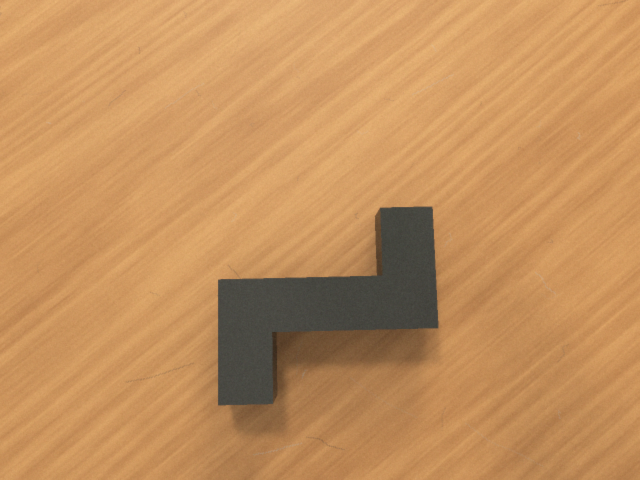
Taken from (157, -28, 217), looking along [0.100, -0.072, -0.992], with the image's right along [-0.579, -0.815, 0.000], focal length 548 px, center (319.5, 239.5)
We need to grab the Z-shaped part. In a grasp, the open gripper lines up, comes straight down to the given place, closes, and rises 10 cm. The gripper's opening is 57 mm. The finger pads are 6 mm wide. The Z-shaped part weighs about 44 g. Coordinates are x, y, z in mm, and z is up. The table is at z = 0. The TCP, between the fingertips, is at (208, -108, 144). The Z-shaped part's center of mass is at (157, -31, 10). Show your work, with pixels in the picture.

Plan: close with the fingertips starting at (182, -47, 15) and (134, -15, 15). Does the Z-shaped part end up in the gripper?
Open fingertips: (323, 225) and (327, 381)
Their height above the table: 15 mm
Way in: clear.
The fingers overlap it by 5 mm from their tips.
Width at the pads: 18 mm
Once gripped, the pads press on it head-on.
Weight: about 44 g
Center of mass: (327, 303), 1 mm horizontally from the middle of where it's gripped
The pads can hold that.
Answer: Yes
